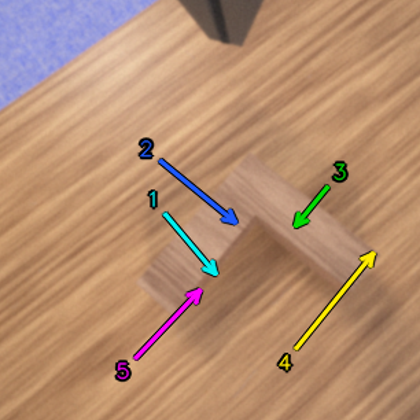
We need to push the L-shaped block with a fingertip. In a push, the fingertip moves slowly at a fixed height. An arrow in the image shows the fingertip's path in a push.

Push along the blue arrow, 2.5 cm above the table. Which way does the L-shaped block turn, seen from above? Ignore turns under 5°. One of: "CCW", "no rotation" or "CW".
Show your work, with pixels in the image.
The push goes from (160, 161) to (235, 222).
In the image, it goes mostly right.
The center of mass is at (255, 235).
The push's line passes through the center of mass.
Pushing right, through the center of mass, slides it with almost no turn.
Answer: no rotation
